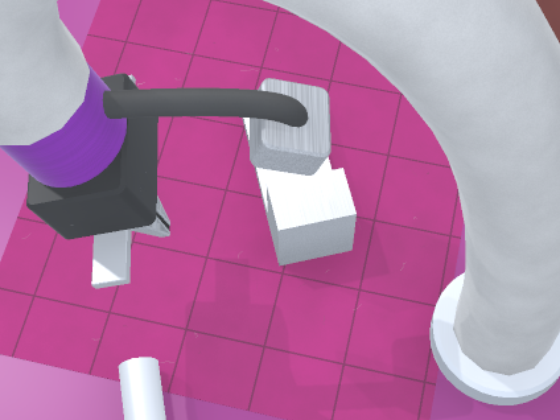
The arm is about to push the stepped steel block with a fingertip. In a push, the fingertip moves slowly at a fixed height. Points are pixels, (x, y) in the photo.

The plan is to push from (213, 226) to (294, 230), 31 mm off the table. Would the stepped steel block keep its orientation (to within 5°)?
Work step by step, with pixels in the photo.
In the photo, it goes mostly right.
The center of mass is at (303, 196). Projected to the push's height, it's at (303, 189).
The push's line passes below the center of mass.
Pushing right, below the center of mass, turns it counterclockwise.
Answer: No
